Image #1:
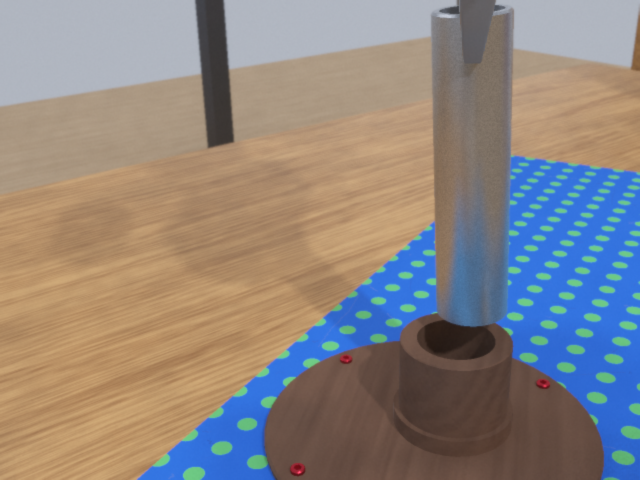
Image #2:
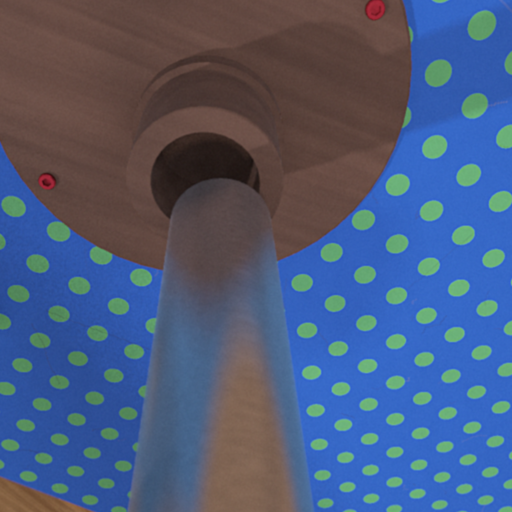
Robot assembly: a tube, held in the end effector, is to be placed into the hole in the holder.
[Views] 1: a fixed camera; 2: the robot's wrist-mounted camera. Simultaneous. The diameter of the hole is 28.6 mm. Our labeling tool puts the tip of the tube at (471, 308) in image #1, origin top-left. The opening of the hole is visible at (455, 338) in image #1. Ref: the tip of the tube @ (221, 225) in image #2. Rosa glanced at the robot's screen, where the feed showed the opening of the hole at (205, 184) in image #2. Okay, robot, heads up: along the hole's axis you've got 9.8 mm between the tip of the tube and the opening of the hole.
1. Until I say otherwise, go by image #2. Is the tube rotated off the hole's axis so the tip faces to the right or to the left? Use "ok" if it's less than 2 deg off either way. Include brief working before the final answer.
Tip at (221, 225)
50 mm back along its center line: (221, 348)
If it were straight, that would be at (218, 358)
The difference has a component of 2.2 px to the right
At about 5.28 px/mm, that's 2.2 / 5.28 = 0.4 mm
Its back end leans asin(0.4 / 50) = 0° that way
=> ok

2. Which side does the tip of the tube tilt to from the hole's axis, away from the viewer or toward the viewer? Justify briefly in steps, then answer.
Tip at (221, 225)
50 mm back along its center line: (221, 348)
If it were straight, that would be at (218, 358)
The difference has a component of 10.1 px toward the viewer
At about 3.93 px/mm, that's 10.1 / 3.93 = 2.6 mm
Its back end leans asin(2.6 / 50) = 3° that way, so its tip points away from the viewer
=> Away

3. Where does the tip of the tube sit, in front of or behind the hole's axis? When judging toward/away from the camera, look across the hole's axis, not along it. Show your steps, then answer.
Image #2: tip at (221, 225), hole at (205, 184)
Image #1: tip at (471, 308), hole at (455, 338)
Let g be the gap along the axis, d the offset away from image #2's camera, and s the offset to the right in image #2
s ≈ 4.4 mm
In image #2 it looks 9.8 mm out along the axis: 0.45 g + 0.89 d - 0.03 s = 9.8
In image #1 it looks 11.4 mm out along the axis: 0.86 g + 0.12 d + 0.5 s = 11.4
Solving: g = 9.8 mm, d = 6.2 mm
=> Behind

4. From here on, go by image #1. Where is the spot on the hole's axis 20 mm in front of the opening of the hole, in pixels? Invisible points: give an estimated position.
(458, 290)

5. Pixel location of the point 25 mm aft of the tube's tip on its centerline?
(471, 246)

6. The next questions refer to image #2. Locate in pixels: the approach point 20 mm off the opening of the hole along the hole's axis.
(202, 223)

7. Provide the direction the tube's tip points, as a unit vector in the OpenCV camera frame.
[-0.03, -0.58, 0.82]

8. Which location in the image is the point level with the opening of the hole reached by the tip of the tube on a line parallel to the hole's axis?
(221, 207)

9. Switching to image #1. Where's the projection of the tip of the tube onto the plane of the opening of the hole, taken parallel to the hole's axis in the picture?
(470, 331)

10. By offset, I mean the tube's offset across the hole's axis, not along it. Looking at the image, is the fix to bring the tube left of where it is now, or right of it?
The fix is to bring it left.

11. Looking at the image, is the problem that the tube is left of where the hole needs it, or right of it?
It's right of it.
